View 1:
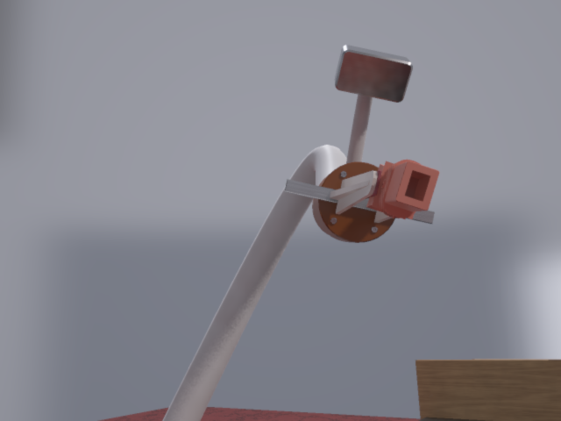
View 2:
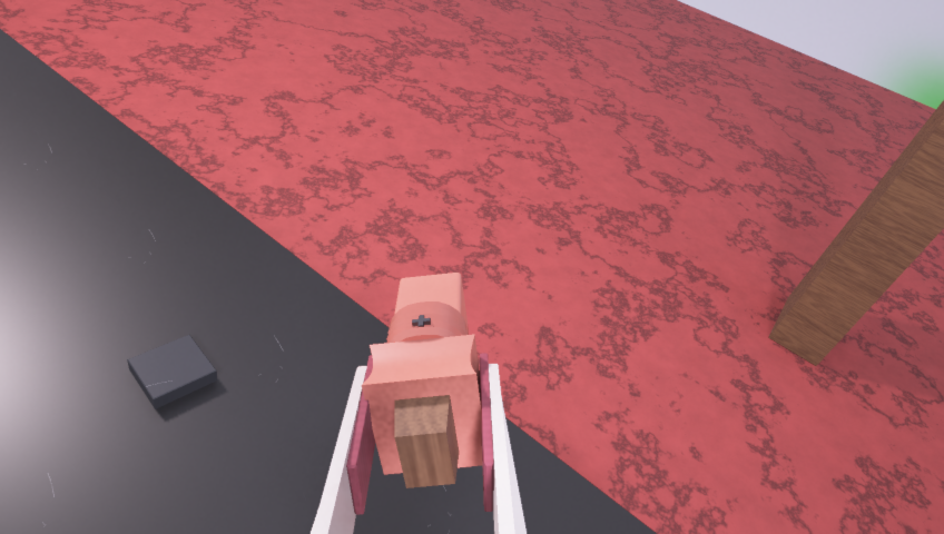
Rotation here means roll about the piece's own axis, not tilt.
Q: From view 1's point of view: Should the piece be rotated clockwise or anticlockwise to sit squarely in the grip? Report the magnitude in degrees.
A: anticlockwise, 5°
